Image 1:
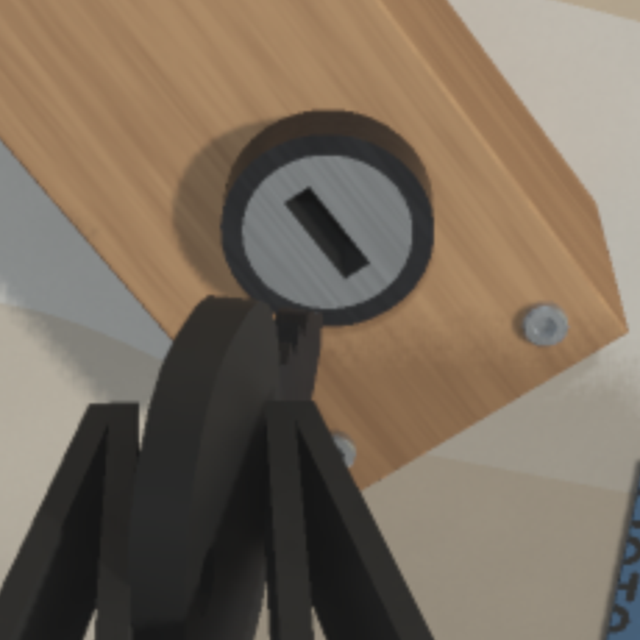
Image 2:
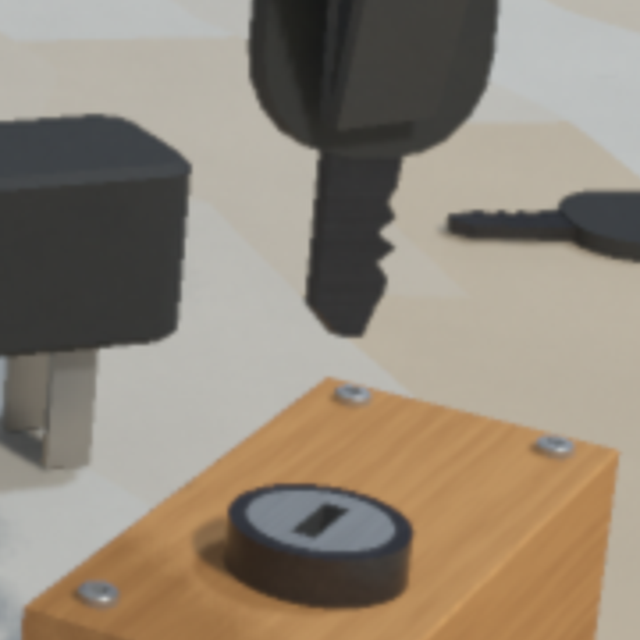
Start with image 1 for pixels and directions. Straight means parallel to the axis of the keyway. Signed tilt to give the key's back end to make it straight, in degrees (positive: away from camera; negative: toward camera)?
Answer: +5°
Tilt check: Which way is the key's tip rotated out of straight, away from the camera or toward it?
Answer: The tip is rotated 5° away from the camera.
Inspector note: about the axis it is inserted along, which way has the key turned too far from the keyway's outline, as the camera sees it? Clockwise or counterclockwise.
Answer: clockwise
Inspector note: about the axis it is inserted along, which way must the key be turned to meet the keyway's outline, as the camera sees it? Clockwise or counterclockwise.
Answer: counterclockwise
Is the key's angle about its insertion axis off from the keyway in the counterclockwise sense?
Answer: No.
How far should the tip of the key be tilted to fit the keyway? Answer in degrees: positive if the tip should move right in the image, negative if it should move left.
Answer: -10°
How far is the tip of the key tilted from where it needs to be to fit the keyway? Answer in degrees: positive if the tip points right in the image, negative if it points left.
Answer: +10°
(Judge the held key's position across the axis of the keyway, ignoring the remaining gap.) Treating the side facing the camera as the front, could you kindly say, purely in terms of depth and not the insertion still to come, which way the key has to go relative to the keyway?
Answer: Toward the back
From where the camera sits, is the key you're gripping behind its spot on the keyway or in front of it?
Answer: In front
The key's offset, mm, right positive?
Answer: -1 mm
